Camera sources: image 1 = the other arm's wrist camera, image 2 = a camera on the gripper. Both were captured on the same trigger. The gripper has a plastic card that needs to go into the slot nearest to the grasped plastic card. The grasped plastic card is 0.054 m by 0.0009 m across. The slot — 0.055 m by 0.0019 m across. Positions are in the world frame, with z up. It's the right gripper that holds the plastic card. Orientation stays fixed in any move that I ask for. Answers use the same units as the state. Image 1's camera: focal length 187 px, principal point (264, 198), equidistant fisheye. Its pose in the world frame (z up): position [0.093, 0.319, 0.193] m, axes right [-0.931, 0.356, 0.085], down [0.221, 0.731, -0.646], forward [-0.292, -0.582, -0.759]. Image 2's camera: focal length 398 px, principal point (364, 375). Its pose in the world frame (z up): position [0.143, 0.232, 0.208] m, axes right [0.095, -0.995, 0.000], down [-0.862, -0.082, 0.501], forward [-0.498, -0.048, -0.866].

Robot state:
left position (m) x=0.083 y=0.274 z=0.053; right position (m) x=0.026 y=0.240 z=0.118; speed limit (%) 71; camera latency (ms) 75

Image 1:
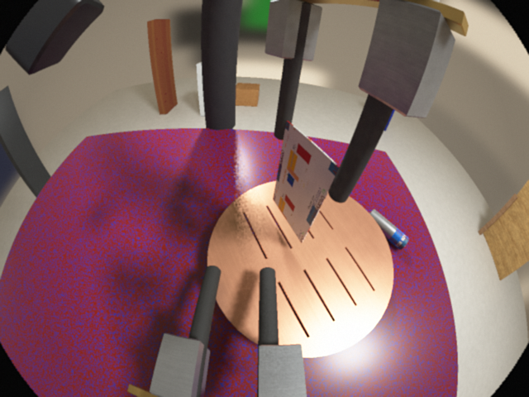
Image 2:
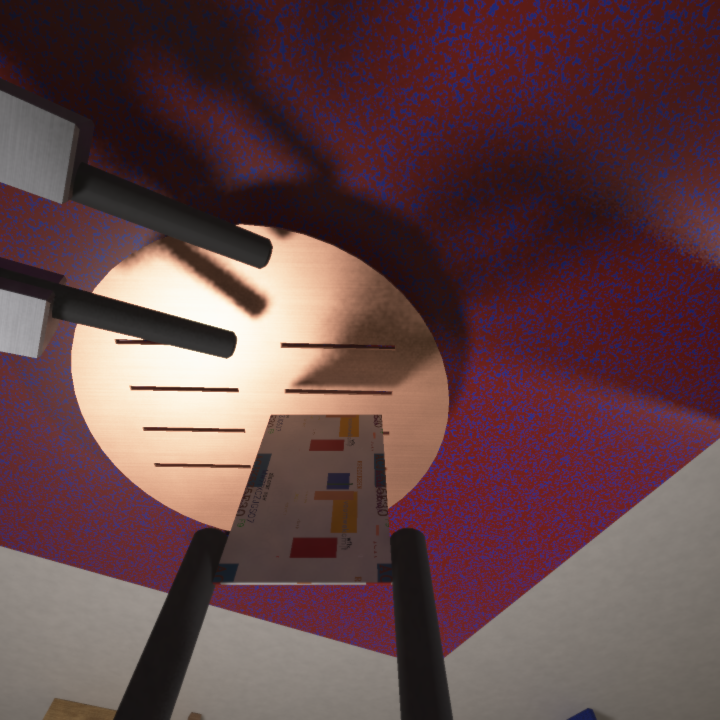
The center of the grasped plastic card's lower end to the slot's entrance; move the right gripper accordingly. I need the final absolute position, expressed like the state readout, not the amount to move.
x=0.030 y=0.235 z=0.102

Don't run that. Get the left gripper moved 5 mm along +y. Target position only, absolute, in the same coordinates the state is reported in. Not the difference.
x=0.083 y=0.279 z=0.053
